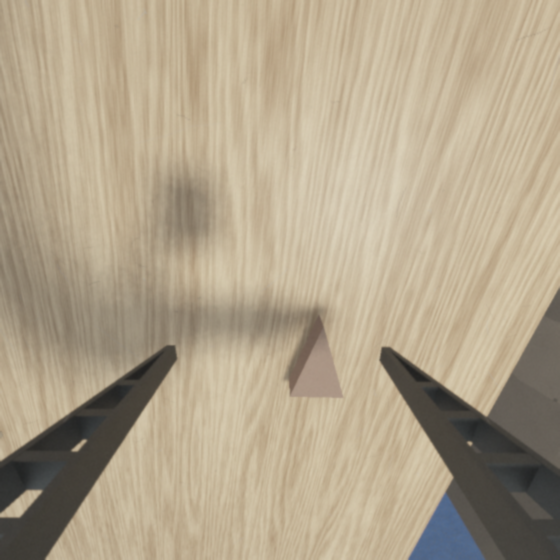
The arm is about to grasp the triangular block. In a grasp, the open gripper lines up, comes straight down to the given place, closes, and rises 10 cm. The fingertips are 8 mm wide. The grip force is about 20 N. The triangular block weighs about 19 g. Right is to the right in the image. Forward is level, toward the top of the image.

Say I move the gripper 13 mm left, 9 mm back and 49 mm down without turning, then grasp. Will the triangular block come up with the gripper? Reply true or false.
false

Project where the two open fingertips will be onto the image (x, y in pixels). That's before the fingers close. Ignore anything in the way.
(190, 320) and (328, 321)

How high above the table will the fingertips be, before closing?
7 mm

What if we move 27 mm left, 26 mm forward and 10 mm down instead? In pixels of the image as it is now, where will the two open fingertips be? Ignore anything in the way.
(121, 293) and (322, 294)
